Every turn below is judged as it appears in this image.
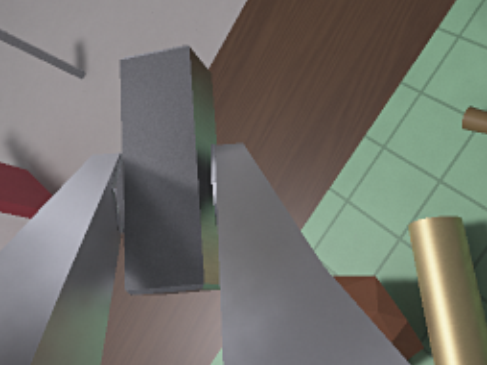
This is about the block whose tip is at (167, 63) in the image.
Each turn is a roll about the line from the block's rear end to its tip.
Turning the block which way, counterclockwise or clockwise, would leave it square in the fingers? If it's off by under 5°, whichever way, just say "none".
clockwise
